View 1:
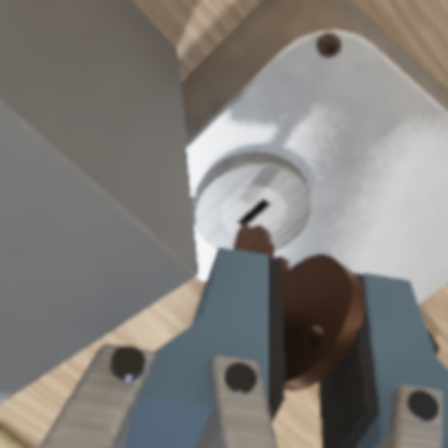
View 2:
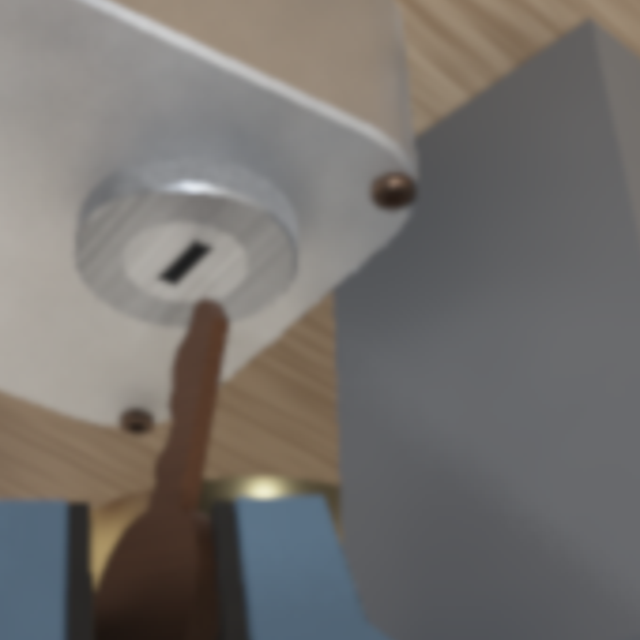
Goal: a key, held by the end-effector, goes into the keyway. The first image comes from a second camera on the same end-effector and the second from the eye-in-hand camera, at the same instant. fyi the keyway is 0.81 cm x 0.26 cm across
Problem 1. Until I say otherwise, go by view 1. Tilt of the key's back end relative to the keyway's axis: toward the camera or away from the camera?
Toward

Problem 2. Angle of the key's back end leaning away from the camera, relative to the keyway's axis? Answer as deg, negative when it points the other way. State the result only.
-10.5

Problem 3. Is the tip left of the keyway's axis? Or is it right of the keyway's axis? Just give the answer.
Left

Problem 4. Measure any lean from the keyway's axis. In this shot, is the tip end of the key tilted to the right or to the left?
It's tilted to the left.

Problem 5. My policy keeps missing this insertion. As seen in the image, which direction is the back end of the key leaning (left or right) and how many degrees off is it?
Right, 12.1 degrees

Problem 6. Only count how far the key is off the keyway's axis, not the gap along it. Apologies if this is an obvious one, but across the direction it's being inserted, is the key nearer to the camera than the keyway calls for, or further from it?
nearer

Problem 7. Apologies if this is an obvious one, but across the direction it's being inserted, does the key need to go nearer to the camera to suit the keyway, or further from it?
further

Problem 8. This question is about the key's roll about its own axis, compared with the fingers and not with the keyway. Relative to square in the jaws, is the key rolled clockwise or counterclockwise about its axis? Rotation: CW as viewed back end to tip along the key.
Clockwise
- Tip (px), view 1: (244, 228)
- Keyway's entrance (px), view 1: (253, 212)
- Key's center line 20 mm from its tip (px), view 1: (276, 277)
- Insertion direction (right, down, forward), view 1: [-0.11, -0.54, 0.83]
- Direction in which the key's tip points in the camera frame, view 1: [-0.29, -0.34, 0.90]
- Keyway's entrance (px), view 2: (185, 263)
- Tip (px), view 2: (208, 303)
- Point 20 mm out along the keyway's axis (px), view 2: (177, 414)
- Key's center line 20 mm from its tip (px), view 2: (175, 479)
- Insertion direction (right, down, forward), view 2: [0.10, -0.78, 0.62]
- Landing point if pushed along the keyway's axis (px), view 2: (209, 263)
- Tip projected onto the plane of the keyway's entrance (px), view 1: (241, 211)
